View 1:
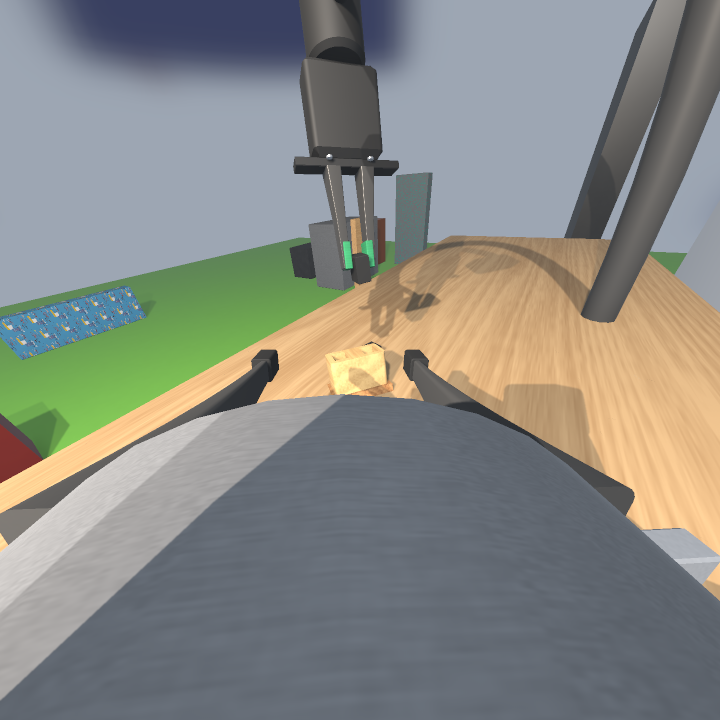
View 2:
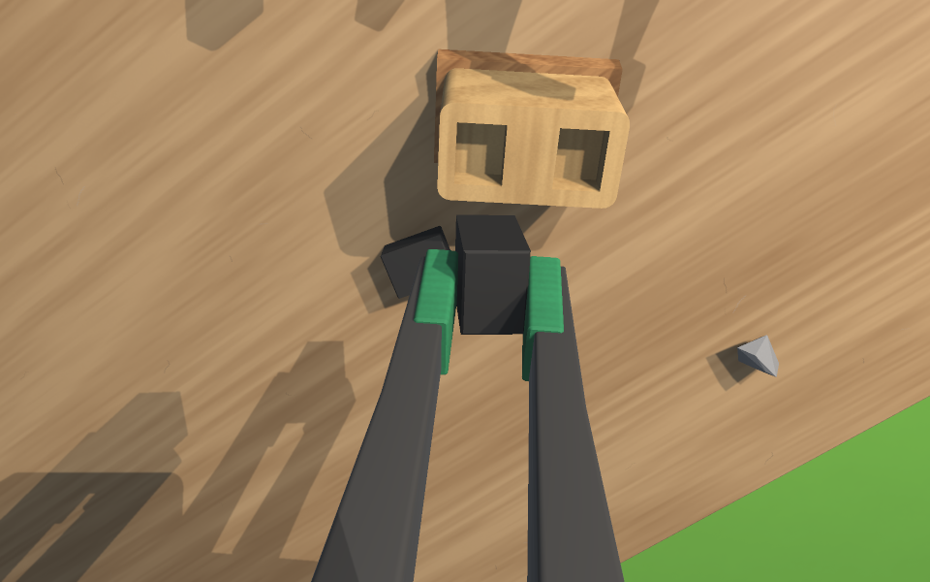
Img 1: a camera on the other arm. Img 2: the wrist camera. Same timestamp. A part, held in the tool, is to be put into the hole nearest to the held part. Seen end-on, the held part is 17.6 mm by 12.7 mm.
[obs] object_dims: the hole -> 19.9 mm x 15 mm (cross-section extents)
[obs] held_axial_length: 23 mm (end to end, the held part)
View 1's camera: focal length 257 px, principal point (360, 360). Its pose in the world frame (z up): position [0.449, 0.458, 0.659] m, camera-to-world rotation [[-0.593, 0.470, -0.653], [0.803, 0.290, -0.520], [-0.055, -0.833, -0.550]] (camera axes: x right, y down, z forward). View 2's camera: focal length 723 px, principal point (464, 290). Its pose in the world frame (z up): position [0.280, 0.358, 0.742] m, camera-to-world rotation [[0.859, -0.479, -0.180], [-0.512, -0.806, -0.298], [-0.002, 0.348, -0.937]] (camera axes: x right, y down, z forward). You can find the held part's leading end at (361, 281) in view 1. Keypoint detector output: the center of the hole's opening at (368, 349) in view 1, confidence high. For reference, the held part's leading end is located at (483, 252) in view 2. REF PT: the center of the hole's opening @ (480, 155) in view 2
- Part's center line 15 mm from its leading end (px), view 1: (359, 264)
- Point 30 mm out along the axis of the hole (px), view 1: (365, 321)
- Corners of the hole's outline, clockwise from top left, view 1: (358, 348), (371, 345), (378, 350), (364, 353)
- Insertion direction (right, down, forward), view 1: [0.13, 0.92, 0.37]
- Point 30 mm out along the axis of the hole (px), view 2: (480, 198)
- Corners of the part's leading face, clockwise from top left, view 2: (458, 216), (512, 216), (508, 287), (456, 287)
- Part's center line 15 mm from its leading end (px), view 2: (490, 278)
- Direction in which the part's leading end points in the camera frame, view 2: [-0.07, -0.40, 0.92]
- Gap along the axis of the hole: 68.8 mm
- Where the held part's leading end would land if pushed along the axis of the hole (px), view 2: (481, 138)
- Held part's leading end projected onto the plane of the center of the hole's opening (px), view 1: (370, 350)

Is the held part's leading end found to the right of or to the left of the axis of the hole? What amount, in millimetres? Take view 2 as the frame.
Right, 0.6 mm

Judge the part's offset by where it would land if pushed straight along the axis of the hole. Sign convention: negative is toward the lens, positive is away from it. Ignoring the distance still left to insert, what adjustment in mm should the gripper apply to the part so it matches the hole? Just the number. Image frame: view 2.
5.2

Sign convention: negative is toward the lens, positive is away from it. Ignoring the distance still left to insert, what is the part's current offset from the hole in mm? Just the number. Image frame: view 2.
-5.2

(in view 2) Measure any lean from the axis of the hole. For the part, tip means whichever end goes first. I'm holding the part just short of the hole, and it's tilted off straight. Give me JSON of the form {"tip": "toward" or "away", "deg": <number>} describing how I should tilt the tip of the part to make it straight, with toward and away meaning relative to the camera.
{"tip": "toward", "deg": 9.3}

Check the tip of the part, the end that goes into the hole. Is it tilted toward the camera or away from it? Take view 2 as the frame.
Away from it

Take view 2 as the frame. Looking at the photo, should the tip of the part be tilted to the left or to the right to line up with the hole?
To the right.
